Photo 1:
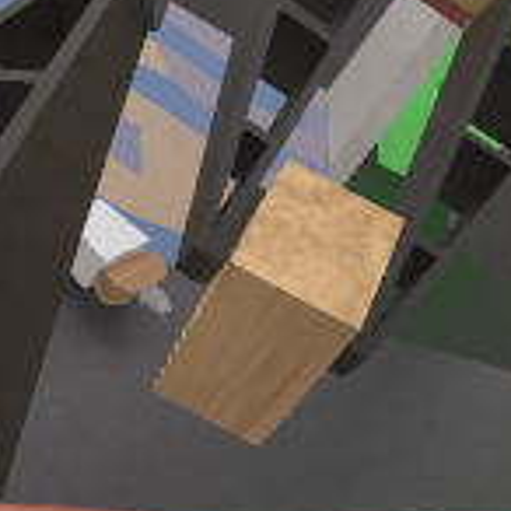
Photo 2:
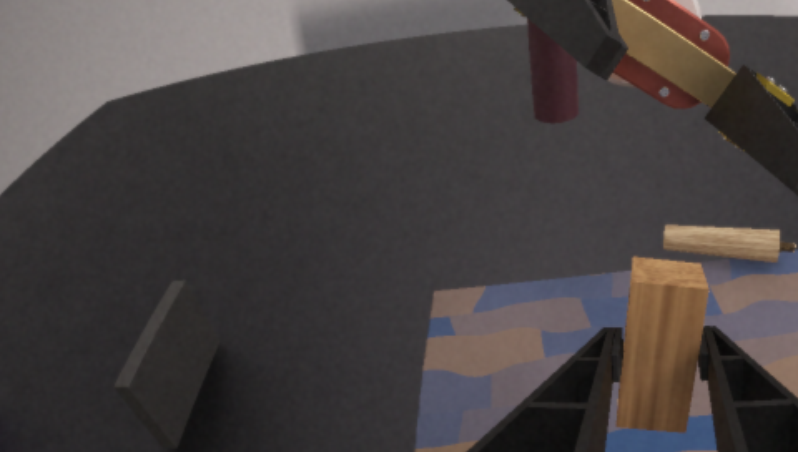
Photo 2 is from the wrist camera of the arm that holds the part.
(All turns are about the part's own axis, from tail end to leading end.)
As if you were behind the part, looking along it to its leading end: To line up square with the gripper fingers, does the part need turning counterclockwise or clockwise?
counterclockwise
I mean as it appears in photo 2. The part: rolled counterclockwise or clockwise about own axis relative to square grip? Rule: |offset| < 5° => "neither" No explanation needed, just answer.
clockwise
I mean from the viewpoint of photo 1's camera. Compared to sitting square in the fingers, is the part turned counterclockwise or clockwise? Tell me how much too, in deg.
7.3° counterclockwise
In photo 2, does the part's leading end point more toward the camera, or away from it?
away
